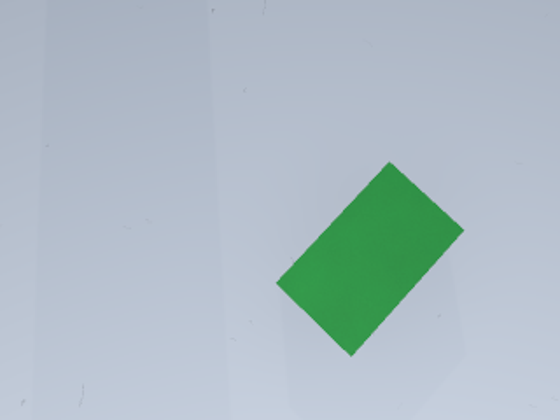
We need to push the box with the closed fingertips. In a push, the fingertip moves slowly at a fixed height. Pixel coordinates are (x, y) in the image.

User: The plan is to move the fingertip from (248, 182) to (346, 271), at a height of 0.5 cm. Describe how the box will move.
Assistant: It slides, and turns counterclockwise by about 20° (seen from above).
